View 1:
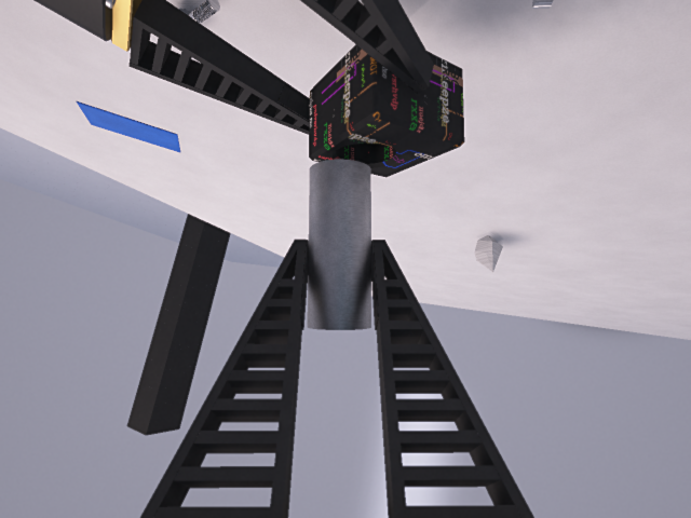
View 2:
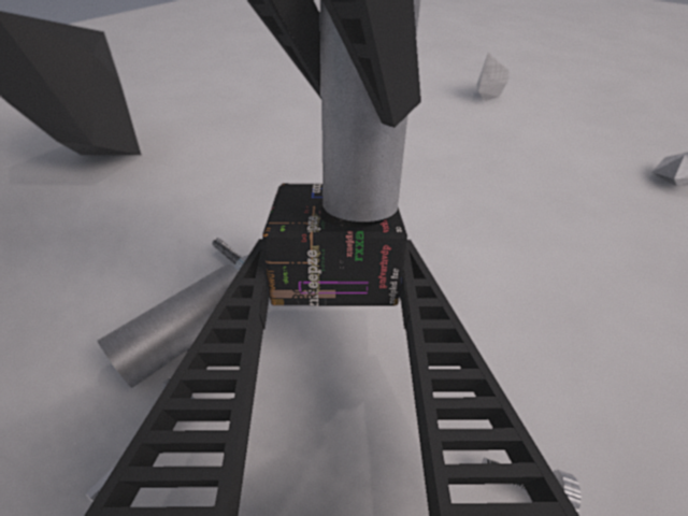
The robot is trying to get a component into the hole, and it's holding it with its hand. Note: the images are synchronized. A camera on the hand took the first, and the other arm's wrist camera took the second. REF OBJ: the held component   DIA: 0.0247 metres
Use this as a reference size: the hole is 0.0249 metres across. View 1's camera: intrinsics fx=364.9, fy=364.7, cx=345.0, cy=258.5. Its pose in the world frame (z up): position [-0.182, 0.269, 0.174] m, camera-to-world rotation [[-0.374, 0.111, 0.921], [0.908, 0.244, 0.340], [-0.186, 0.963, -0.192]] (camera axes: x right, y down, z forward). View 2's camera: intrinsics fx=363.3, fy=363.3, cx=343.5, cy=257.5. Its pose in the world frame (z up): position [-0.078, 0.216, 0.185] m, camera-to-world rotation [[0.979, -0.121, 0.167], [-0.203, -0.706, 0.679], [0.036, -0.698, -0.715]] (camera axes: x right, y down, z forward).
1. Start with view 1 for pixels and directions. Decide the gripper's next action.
Shift the component 10.5 mm to the right and 4.9 mm away from the viewer. Then slide it straight in.

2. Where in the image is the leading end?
[340, 170]

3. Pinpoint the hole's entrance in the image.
[366, 156]

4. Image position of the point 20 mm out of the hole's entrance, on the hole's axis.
[366, 204]

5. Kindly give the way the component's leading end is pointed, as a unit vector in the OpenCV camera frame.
[0.00, -1.00, 0.10]

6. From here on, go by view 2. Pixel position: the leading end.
[360, 203]

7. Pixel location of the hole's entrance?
[352, 208]

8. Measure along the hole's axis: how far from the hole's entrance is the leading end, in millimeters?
7.5 mm

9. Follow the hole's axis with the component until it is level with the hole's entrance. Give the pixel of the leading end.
[359, 223]

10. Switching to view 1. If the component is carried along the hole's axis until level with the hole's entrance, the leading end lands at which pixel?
[340, 152]
